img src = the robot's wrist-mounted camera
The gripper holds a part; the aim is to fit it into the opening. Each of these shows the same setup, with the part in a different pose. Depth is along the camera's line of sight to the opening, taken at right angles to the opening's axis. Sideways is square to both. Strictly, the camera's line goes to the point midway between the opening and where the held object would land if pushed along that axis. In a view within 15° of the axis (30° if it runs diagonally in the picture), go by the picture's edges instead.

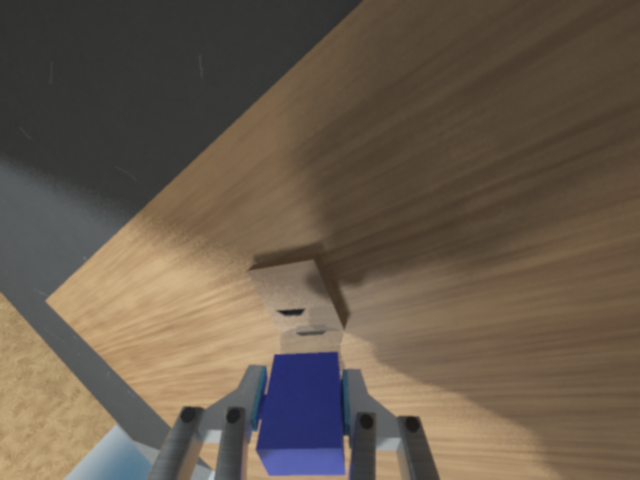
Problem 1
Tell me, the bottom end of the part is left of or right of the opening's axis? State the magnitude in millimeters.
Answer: right, 13 mm

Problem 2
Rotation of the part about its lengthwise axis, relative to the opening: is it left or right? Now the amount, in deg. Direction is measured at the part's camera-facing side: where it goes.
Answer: right, 17°

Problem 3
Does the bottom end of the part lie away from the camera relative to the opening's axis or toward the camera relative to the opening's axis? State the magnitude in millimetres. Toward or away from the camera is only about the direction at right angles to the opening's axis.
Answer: toward, 13 mm

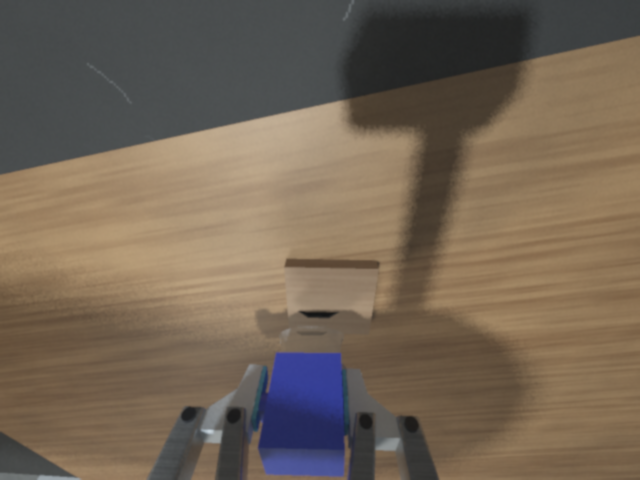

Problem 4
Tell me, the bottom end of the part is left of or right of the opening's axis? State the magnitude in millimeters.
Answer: left, 3 mm

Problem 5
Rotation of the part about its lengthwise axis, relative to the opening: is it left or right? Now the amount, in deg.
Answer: left, 2°

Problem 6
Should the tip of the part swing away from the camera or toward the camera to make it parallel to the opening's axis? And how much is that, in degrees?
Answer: 0°

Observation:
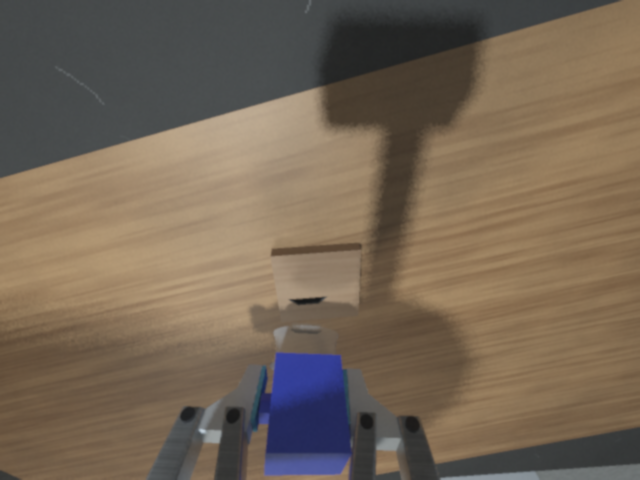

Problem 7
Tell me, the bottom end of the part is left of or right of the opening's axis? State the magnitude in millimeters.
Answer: left, 1 mm

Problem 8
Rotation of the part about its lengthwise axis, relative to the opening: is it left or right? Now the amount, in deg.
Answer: right, 10°

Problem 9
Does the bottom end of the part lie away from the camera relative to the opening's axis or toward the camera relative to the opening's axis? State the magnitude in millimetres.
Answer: away, 1 mm

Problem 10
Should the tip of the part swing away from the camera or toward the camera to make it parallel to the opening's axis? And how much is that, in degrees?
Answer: away, 4°
